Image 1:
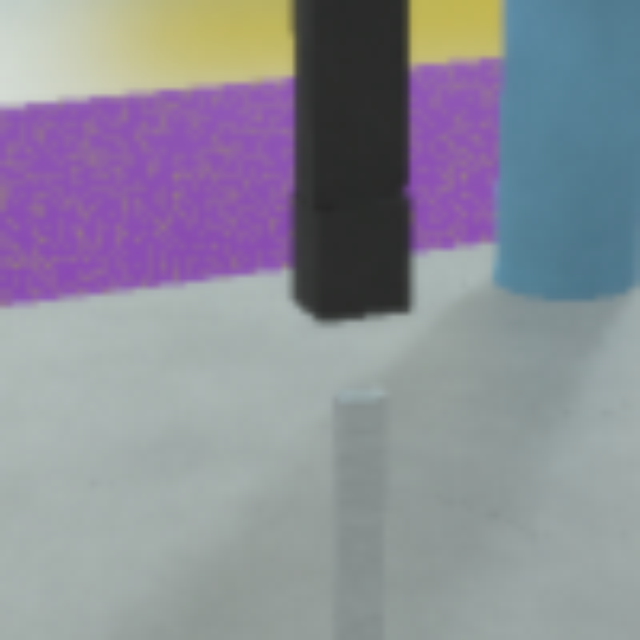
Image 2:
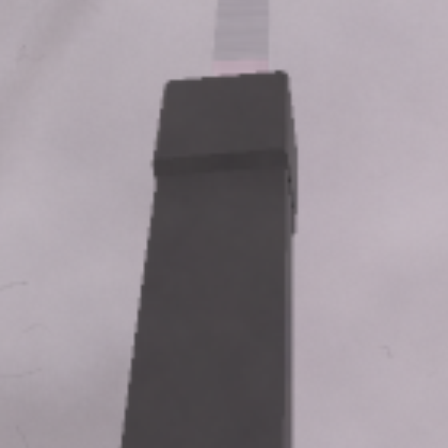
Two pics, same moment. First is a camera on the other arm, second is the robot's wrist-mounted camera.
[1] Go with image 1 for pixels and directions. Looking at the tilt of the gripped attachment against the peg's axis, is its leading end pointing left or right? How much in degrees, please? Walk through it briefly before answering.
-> Leading end at (351, 307)
20 mm back along its center line: (351, 113)
If it were straight, that would be at (353, 112)
The difference has a component of 2.6 px left
At about 10.2 px/mm, that's 2.6 / 10.2 = 0.3 mm
Its back end leans asin(0.3 / 20) = 1° that way, so its leading end points right
=> 1° right
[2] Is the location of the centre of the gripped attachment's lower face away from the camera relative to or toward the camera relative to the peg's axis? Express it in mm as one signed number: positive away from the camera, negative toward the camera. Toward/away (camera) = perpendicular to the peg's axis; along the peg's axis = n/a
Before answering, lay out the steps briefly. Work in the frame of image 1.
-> Image 1: leading end at (351, 307), peg at (360, 395)
Image 2: leading end at (231, 115), peg at (241, 74)
Let g be the gap along the axis, d the offset away from image 1's camera, and s the offset to the right in image 1
s ≈ -1.0 mm
In image 1 it looks 9.1 mm out along the axis: 0.94 g + 0.34 d = 9.1
In image 2 it looks 3.5 mm out along the axis: 0.5 g - 0.84 d + 0.2 s = 3.5
Solving: g = 9.3 mm, d = 1.1 mm
=> 1.1
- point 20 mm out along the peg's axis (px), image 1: (362, 207)
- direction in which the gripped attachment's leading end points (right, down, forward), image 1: [0.06, 0.90, 0.42]
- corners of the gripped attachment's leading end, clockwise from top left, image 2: (163, 79), (287, 68), (297, 151), (178, 161)
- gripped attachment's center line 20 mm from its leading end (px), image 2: (220, 264)
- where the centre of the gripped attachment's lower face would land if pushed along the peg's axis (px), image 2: (234, 61)
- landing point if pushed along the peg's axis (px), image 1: (350, 391)
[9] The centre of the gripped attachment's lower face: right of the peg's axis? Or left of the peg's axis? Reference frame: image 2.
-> left
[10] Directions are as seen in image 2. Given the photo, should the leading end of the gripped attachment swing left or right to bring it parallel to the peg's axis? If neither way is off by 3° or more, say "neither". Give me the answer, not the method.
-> neither
